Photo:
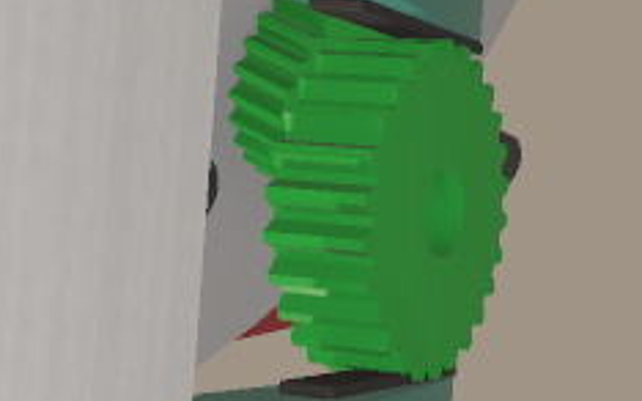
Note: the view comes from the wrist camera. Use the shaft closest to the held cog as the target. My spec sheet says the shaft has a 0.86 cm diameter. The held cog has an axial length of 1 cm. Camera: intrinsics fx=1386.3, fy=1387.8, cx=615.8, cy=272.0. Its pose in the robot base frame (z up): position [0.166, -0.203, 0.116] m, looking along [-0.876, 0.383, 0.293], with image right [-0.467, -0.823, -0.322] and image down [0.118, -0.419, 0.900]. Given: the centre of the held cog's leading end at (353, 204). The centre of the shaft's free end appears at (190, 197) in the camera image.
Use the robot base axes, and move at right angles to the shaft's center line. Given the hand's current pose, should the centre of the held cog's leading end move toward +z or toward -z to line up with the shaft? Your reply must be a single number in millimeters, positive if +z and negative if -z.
+4.6
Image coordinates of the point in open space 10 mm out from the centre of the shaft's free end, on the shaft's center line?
(264, 239)
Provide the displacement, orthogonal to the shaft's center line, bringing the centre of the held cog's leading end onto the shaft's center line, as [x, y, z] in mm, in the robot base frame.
[7.2, 0.0, 4.6]
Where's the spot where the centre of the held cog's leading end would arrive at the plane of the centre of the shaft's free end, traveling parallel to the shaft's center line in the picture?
(253, 151)
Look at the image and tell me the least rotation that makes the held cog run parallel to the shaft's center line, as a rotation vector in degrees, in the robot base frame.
[-18, 0, 10]
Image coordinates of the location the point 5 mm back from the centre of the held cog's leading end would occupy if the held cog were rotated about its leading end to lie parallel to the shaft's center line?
(391, 225)
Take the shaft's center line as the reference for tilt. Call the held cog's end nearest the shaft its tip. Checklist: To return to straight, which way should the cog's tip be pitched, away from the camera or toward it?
The tip should be pitched 2.6° away from the camera.
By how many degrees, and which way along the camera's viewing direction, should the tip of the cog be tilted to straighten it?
2.6° away from the camera
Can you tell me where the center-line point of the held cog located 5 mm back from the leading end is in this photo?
(399, 208)
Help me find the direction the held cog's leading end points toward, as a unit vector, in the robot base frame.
[0.18, 0.93, 0.31]
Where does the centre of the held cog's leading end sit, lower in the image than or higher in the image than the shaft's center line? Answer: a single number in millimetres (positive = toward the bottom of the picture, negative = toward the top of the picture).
-7.1
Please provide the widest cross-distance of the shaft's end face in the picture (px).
72
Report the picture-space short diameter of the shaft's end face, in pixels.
47
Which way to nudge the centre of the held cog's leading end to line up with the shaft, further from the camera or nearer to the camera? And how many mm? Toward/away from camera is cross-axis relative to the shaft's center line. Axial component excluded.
4.8 mm nearer
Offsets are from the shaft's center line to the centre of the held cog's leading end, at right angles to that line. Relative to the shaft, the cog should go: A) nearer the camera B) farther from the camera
A
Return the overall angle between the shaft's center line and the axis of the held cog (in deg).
21.0
